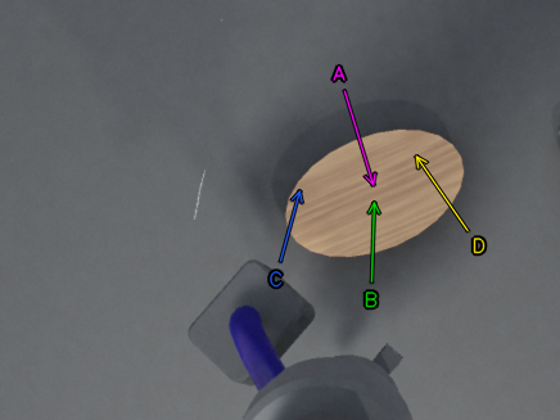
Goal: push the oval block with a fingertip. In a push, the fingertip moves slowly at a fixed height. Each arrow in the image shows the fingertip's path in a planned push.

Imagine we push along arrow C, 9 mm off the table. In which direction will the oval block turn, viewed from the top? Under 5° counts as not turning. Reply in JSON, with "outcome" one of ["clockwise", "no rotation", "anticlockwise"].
{"outcome": "clockwise"}
